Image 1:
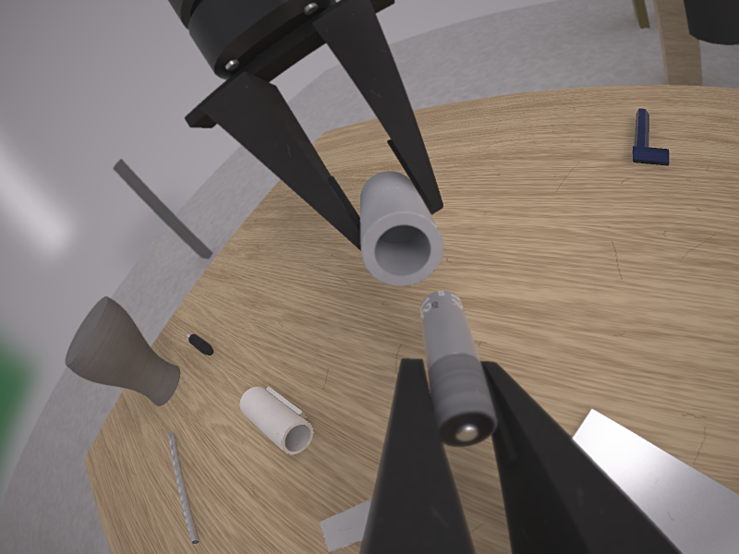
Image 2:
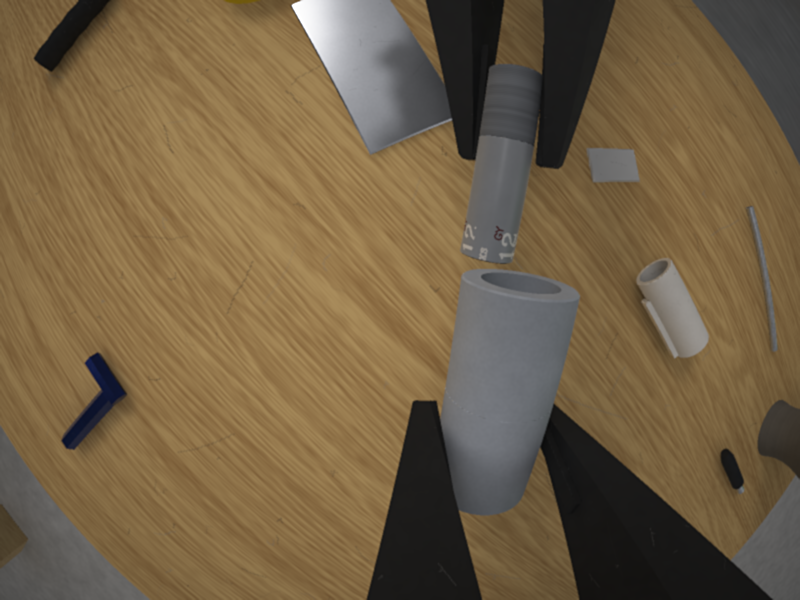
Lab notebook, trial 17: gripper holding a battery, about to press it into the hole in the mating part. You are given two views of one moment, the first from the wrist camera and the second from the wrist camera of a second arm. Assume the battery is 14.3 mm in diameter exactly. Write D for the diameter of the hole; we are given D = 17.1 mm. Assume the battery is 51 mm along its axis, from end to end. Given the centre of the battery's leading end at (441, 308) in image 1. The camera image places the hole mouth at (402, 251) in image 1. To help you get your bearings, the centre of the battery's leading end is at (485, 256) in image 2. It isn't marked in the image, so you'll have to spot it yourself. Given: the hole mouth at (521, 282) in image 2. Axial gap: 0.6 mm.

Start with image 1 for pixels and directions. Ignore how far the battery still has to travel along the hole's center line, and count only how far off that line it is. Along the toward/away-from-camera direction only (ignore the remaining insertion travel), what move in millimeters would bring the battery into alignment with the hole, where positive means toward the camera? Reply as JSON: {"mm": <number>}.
{"mm": 24.1}
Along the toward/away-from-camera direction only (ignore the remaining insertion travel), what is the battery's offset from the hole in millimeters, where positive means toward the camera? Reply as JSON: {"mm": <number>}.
{"mm": -24.1}
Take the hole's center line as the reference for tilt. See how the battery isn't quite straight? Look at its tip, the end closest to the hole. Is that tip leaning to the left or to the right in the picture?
Right
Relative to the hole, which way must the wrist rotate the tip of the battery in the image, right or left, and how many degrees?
Left, 4 degrees
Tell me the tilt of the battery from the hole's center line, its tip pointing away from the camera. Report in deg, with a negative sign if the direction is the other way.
2
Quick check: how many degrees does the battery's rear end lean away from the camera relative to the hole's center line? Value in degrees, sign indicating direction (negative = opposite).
-2
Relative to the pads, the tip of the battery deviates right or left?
Right
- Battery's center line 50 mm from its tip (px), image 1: (466, 430)
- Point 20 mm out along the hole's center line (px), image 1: (411, 285)
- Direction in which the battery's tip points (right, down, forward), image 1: [0.04, -0.48, 0.88]
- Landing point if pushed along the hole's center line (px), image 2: (485, 259)
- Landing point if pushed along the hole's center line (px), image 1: (440, 307)
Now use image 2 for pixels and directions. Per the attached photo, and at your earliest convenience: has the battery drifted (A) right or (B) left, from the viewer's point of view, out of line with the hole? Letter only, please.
B
